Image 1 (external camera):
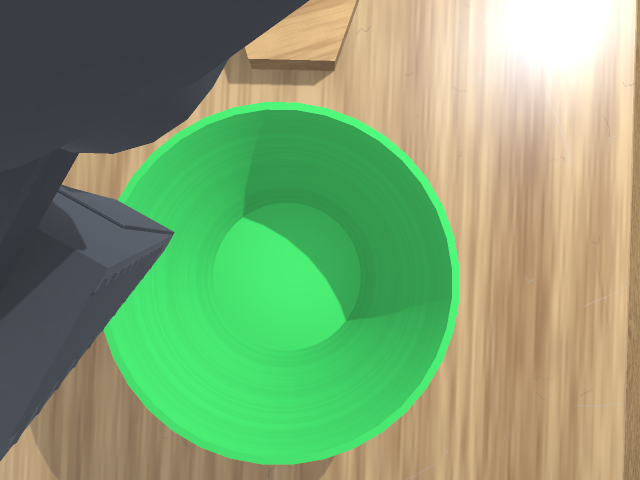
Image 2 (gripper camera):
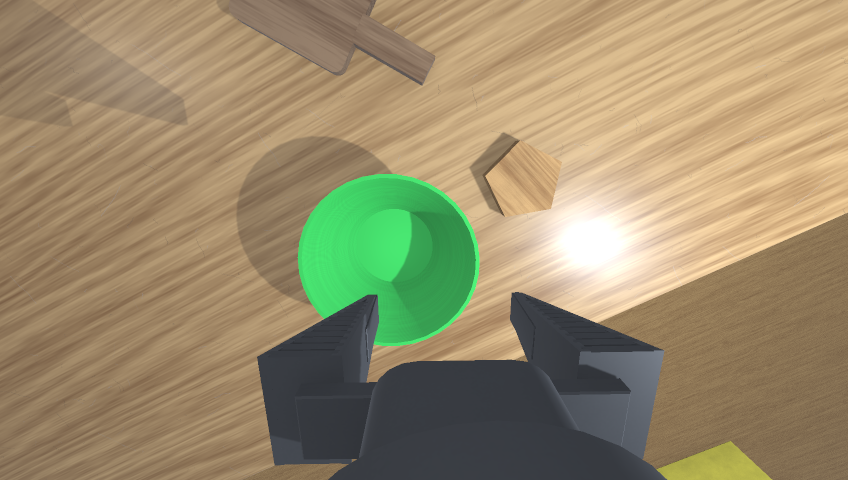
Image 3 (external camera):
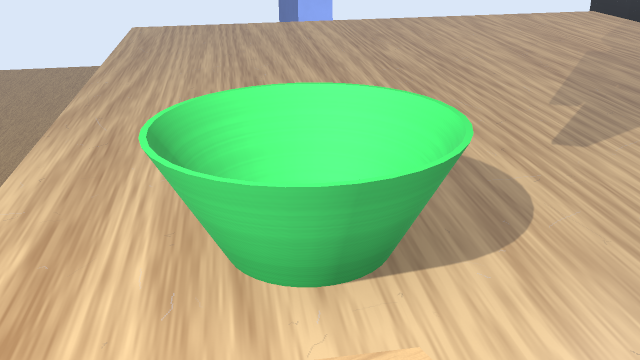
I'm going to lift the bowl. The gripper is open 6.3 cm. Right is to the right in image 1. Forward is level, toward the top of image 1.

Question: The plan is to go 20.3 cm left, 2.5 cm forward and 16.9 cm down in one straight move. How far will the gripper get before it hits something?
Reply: All the way
